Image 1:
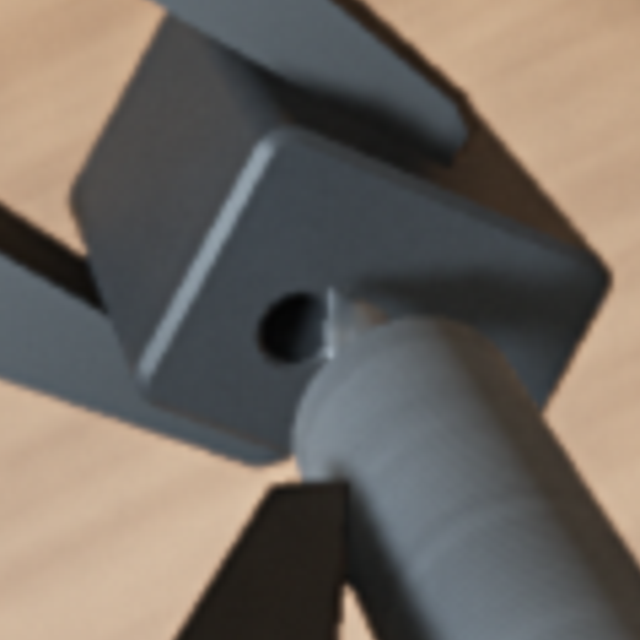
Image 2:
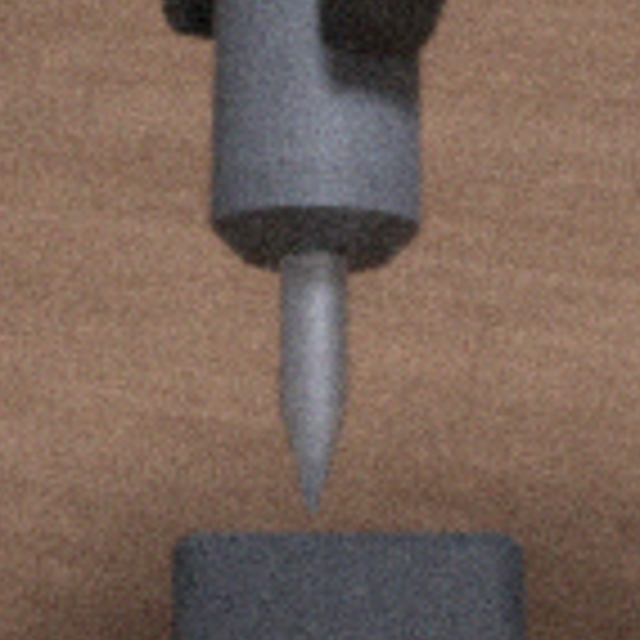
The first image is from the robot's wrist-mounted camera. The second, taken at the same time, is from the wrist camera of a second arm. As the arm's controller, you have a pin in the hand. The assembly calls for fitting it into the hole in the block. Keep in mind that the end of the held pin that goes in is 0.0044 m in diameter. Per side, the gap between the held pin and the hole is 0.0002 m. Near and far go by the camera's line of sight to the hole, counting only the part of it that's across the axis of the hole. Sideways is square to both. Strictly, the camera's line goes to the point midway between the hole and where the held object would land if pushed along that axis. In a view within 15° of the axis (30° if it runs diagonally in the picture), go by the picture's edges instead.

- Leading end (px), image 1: [334, 291]
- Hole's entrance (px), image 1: [298, 330]
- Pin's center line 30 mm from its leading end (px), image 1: [471, 541]
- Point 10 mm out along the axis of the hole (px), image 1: [337, 403]
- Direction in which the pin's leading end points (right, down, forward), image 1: [-0.33, -0.24, 0.91]
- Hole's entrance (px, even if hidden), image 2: [376, 542]
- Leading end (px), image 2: [312, 512]
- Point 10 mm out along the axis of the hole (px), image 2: [374, 377]
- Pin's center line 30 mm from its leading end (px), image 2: [317, 42]
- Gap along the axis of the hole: 1.8 mm
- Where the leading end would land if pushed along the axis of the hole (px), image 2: [312, 542]
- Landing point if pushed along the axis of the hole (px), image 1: [326, 279]
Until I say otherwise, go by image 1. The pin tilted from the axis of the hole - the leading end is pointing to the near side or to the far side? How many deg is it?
0 deg
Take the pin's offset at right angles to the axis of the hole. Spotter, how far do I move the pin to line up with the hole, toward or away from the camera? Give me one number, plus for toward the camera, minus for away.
-2.1 mm
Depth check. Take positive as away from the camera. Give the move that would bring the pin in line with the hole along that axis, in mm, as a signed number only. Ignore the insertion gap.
+2.1
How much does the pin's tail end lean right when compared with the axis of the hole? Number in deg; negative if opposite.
-1
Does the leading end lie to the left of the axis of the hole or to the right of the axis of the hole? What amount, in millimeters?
Right, 3.2 mm
